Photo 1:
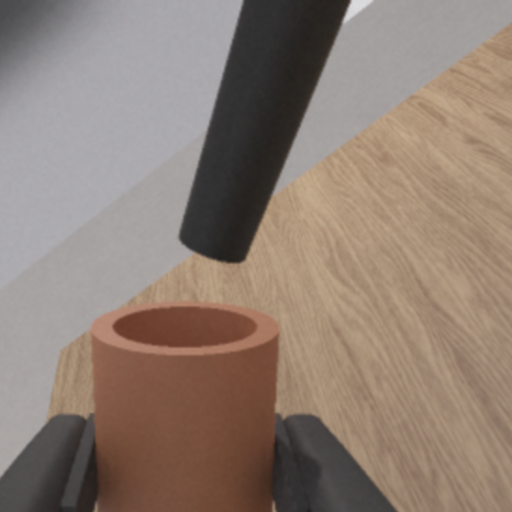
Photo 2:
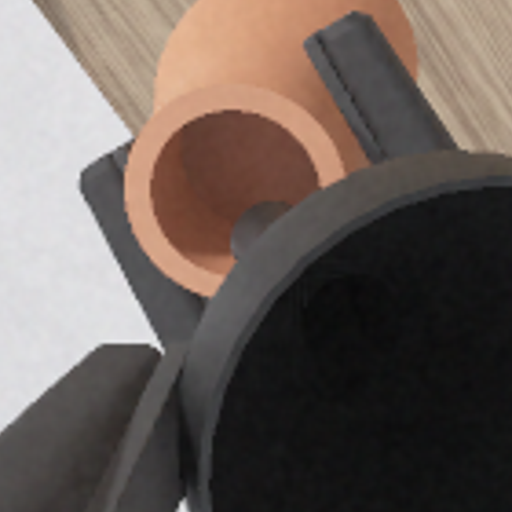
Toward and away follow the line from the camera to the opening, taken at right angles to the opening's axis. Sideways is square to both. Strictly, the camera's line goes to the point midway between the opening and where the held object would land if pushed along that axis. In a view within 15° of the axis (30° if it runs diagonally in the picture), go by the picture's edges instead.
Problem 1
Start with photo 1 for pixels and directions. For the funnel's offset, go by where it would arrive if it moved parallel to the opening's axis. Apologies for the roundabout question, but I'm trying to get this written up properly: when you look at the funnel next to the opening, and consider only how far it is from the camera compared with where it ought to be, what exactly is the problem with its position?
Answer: It's too close to the camera
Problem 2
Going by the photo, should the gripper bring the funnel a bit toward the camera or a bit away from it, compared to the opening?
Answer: A bit away from the camera, 5 mm.
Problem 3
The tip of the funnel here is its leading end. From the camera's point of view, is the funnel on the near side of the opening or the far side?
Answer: The near side.
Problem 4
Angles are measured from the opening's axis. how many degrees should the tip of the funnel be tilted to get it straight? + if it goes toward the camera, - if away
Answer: +9°
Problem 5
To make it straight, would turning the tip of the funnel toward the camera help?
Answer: Yes
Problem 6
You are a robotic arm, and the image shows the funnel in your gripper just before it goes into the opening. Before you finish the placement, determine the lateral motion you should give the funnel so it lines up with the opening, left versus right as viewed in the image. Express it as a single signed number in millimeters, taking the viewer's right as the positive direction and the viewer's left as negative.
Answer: -4 mm
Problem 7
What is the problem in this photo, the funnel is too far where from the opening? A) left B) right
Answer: B
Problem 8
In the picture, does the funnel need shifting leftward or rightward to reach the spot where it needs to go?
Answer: It needs shifting leftward.
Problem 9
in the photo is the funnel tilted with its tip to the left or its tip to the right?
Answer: left
